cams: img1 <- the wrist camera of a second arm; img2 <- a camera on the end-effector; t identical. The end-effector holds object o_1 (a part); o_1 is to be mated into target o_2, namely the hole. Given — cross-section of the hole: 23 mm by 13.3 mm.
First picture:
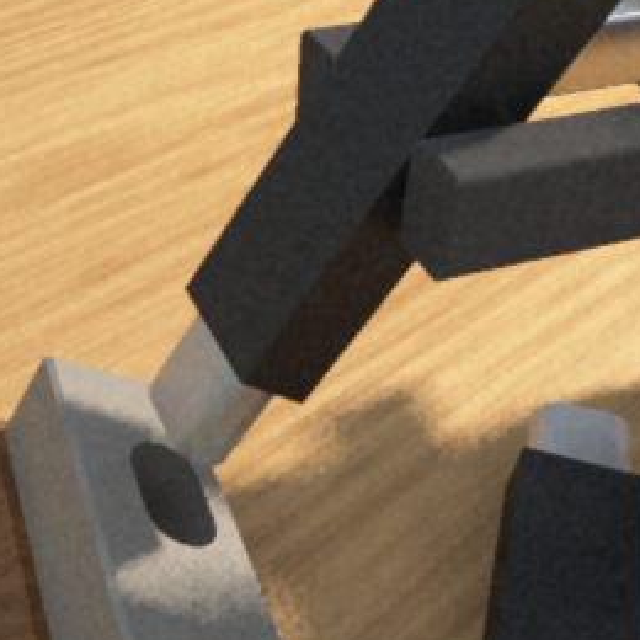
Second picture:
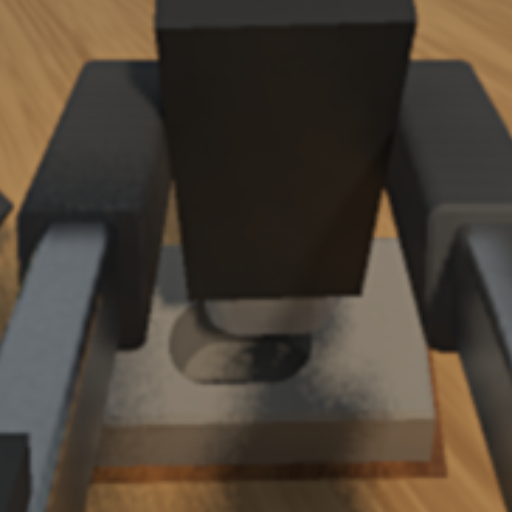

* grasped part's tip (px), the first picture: x=184, y=425
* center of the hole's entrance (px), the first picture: x=173, y=492
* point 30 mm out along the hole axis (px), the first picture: x=273, y=356
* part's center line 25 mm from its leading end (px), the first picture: x=274, y=300
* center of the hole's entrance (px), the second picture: x=240, y=339
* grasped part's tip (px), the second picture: x=271, y=300
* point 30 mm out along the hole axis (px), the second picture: x=221, y=246
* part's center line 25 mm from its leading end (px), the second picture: x=273, y=228
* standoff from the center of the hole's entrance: 10 mm
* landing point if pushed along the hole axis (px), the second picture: x=275, y=327
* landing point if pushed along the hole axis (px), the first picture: x=155, y=466
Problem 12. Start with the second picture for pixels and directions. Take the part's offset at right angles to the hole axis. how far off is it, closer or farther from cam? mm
farther, 1 mm
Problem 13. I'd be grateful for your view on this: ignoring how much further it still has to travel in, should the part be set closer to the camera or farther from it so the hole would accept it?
closer
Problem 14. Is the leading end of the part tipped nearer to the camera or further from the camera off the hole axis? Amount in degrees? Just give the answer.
5 degrees further
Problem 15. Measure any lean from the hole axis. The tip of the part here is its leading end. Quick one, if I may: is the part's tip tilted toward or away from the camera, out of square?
Away
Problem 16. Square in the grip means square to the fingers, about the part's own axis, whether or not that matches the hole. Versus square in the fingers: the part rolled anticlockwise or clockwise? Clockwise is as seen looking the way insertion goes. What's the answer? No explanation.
anticlockwise
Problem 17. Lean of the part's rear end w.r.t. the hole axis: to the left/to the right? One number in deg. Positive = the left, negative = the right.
-4
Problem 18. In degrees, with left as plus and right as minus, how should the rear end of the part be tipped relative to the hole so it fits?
+4°
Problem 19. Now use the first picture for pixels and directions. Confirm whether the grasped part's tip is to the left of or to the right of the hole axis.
left
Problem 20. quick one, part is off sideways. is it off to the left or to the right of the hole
to the left
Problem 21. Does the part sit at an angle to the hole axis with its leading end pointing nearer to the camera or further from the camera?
nearer
